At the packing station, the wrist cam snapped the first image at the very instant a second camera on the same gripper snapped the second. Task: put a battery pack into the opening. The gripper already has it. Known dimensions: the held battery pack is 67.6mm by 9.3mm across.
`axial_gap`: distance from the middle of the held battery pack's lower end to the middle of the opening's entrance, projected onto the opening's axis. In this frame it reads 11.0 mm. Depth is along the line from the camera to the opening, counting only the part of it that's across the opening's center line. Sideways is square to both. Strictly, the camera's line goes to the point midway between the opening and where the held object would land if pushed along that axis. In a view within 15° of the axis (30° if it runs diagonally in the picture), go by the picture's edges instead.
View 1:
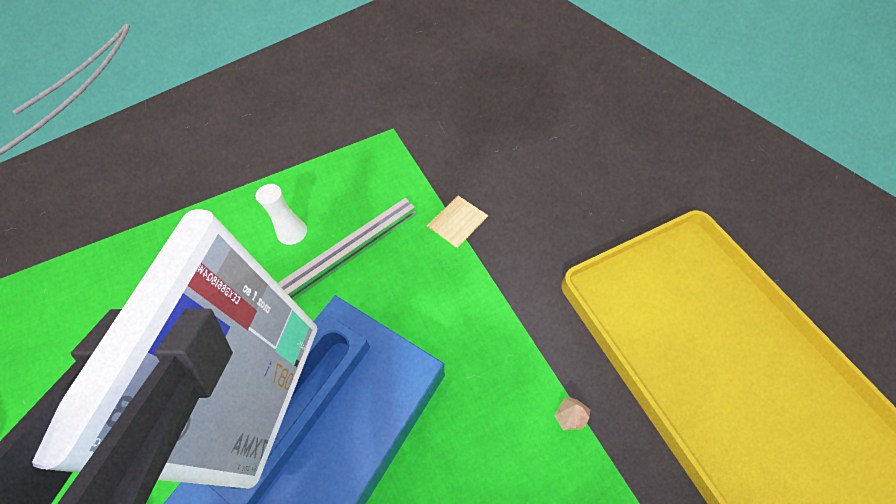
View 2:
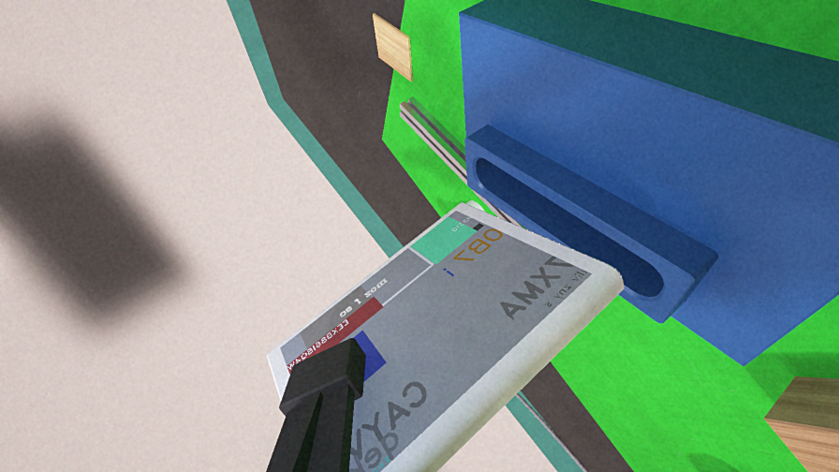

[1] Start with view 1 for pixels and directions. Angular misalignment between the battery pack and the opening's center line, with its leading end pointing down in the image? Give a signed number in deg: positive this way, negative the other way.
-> 1

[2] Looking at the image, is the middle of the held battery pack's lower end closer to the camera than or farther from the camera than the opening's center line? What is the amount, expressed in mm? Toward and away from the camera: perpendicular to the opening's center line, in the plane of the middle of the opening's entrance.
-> Closer, 1 mm

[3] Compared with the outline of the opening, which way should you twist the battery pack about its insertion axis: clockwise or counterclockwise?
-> Twist it clockwise.

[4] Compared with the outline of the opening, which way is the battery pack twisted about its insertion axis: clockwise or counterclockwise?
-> It's twisted counterclockwise.

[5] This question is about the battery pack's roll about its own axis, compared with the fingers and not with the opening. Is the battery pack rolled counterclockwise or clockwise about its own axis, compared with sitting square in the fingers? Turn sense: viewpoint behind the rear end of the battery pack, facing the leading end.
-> Clockwise

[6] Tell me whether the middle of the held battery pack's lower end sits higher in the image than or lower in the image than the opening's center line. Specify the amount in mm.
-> 0 mm

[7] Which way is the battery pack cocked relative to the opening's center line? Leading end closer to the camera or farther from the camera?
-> Closer

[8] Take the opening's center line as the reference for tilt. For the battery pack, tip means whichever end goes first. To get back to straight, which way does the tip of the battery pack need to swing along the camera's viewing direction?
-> Away from the camera
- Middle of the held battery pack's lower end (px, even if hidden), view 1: (281, 397)
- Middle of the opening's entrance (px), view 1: (288, 402)
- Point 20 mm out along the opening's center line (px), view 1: (271, 393)
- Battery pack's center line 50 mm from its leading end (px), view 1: (214, 360)
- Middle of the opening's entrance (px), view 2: (551, 220)
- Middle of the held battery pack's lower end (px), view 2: (526, 237)
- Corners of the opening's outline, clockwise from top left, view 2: (473, 153), (667, 277), (649, 306), (474, 183)
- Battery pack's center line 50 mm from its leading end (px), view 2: (402, 342)
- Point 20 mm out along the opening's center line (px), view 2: (506, 254)
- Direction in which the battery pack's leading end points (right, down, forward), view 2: [0.77, -0.60, 0.23]
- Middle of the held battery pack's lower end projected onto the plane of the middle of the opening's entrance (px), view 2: (549, 218)
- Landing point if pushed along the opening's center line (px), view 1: (289, 401)
